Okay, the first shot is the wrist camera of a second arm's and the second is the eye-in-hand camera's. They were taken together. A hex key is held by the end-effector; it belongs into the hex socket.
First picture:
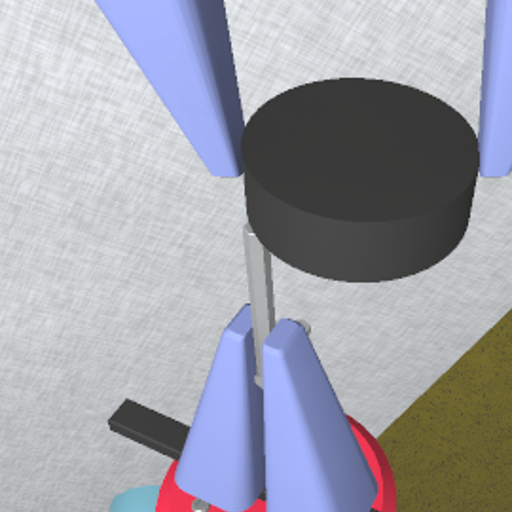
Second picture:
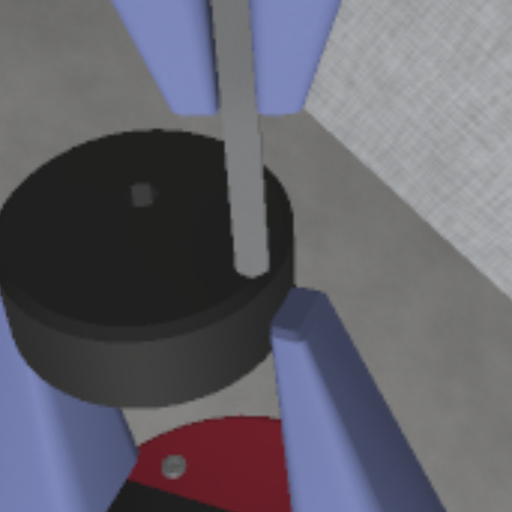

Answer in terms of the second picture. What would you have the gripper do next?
Turn the hex key 22.7° clockwise, as seen from its rear end. Shift the hex key 14.6 mm to the left and 19.5 mm away from the viewer. Then push it straight in.
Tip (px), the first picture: (255,226)
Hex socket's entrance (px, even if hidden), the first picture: (374,193)
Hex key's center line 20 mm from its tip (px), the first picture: (261,295)
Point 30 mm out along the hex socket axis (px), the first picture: (367,293)
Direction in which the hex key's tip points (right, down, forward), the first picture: [0.08, -0.73, -0.68]
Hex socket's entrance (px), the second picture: (140,195)
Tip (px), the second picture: (252,266)
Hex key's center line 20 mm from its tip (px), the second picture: (244,154)
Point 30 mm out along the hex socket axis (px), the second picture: (115,27)
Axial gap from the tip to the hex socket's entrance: 2.7 mm
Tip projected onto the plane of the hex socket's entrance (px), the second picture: (253,279)
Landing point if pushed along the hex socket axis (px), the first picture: (254,216)
